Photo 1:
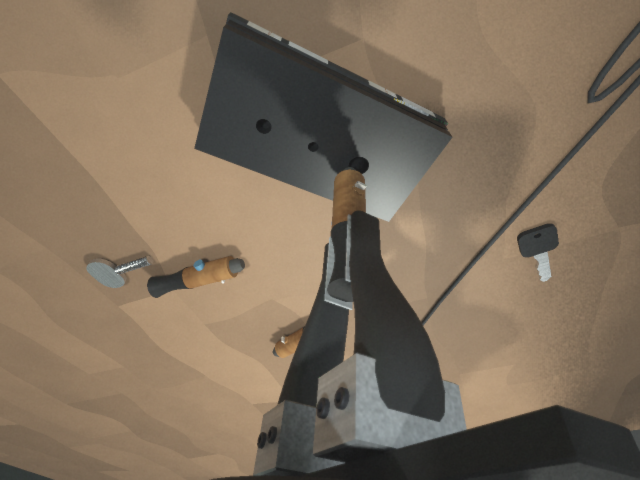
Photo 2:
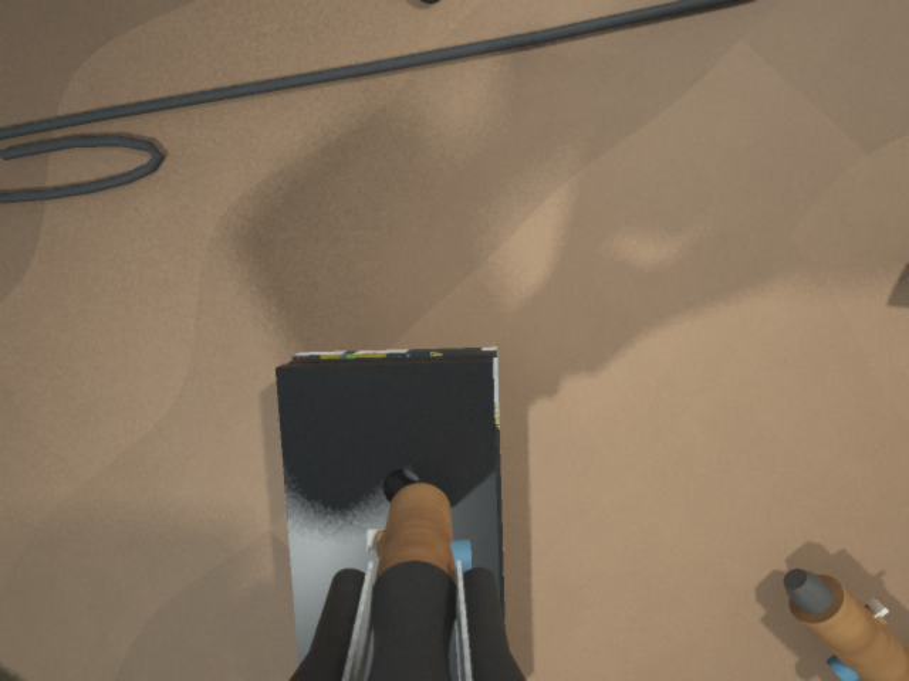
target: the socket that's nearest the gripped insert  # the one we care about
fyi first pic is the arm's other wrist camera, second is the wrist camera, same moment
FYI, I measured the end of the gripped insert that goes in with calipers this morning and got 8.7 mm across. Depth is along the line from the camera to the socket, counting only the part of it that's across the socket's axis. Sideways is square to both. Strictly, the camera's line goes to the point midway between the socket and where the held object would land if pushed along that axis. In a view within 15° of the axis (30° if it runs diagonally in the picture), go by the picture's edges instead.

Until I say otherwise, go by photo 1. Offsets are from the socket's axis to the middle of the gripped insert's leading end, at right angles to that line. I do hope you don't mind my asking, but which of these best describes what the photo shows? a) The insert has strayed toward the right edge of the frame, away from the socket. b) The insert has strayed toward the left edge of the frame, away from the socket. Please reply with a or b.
b
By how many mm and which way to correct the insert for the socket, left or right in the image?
5 mm right
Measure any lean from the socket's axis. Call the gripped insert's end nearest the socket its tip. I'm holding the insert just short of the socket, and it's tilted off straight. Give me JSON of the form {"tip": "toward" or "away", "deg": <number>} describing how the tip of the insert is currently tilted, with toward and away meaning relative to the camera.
{"tip": "toward", "deg": 5.3}
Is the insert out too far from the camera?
Yes
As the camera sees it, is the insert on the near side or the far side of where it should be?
the far side
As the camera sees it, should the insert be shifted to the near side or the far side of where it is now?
the near side
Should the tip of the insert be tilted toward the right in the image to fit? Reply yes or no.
no
